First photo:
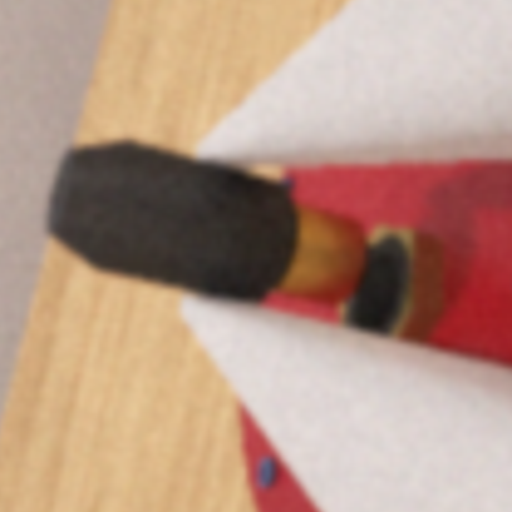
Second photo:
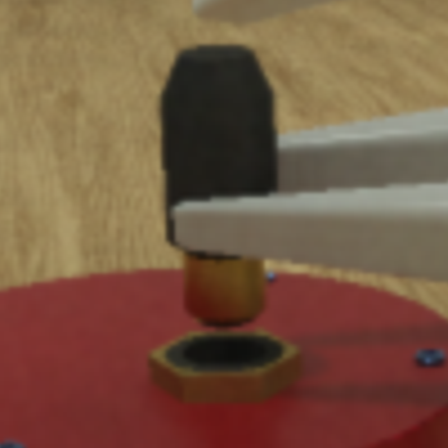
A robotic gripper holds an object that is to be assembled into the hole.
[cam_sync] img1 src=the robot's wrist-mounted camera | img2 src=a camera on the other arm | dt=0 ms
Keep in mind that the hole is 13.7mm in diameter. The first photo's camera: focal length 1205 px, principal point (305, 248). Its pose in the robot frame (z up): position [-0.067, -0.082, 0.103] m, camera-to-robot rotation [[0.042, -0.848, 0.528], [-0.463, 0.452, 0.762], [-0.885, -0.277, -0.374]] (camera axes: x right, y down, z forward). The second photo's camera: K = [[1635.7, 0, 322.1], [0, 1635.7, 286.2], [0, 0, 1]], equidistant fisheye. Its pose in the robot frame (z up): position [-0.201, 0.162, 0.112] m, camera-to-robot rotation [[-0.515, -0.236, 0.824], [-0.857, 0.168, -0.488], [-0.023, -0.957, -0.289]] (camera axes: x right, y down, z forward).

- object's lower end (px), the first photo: (355, 265)
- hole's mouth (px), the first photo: (375, 298)
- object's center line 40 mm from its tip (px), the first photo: (86, 198)
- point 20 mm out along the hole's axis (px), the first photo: (250, 260)
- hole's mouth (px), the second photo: (224, 352)
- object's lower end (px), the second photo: (226, 318)
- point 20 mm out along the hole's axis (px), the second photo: (219, 231)
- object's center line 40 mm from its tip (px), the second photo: (216, 74)
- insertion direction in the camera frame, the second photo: [0.02, 0.96, 0.29]
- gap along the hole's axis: 4.5 mm
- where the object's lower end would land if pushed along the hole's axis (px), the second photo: (227, 344)
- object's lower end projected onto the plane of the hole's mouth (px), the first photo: (382, 274)

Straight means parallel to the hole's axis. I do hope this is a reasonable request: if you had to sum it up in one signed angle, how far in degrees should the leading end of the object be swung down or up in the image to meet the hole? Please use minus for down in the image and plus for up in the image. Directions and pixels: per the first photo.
-3°

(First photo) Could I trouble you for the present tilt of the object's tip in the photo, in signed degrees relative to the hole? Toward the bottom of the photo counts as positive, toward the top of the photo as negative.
-3°

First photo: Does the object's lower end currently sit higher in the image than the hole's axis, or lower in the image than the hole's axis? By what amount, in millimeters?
higher, 3.7 mm

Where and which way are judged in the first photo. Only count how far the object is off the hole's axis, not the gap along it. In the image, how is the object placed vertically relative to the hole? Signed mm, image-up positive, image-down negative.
+3.7 mm

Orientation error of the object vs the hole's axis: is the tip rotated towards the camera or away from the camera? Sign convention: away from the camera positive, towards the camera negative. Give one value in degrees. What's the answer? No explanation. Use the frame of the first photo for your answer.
0
